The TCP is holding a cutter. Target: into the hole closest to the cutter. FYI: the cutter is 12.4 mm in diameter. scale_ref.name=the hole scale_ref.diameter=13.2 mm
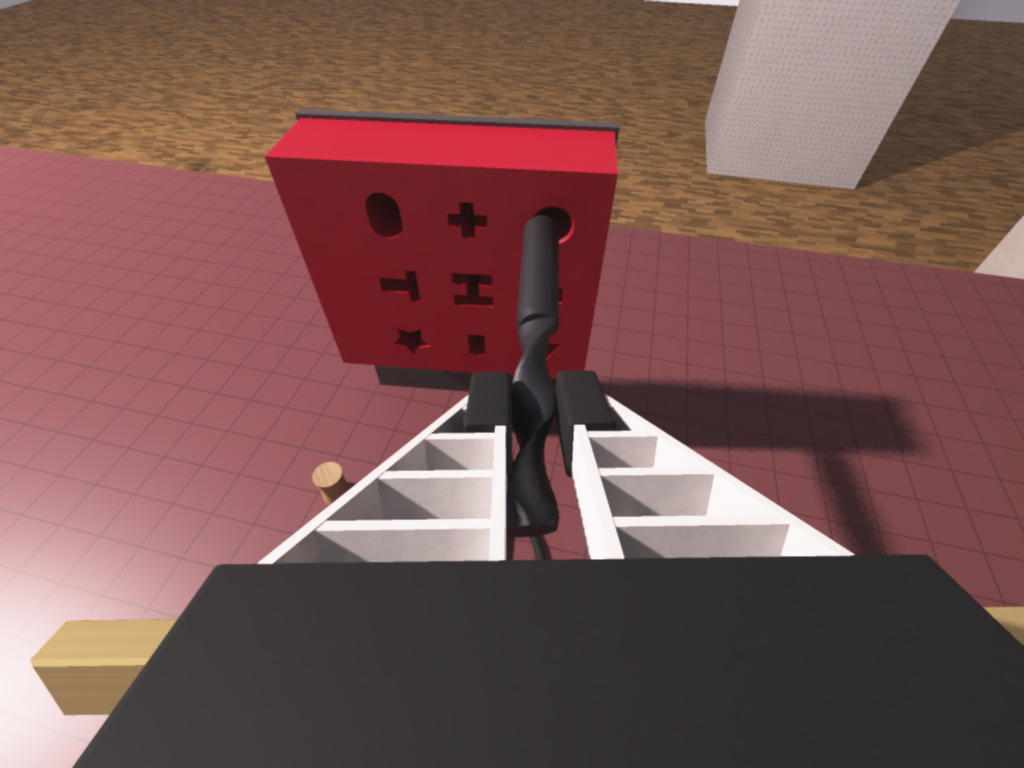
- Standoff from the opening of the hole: 1.7 mm
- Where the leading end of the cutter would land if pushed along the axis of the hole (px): (541, 226)
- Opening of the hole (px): (552, 225)
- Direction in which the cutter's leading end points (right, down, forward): [0.06, -0.76, 0.65]
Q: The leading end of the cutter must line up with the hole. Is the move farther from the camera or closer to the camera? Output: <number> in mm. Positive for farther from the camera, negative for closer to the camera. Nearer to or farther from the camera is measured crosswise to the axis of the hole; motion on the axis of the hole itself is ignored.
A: -0.8
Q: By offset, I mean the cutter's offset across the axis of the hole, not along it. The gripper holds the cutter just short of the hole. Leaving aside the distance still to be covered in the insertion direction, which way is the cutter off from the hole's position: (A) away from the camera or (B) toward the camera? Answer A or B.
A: A
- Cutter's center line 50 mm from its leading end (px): (537, 325)
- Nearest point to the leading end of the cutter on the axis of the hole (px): (552, 228)
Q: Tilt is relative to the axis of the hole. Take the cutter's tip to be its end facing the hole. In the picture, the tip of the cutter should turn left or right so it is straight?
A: right
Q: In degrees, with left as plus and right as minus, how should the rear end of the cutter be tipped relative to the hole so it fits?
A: +2°
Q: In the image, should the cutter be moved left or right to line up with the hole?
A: Right
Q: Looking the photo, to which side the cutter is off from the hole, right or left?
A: Left
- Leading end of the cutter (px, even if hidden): (541, 229)
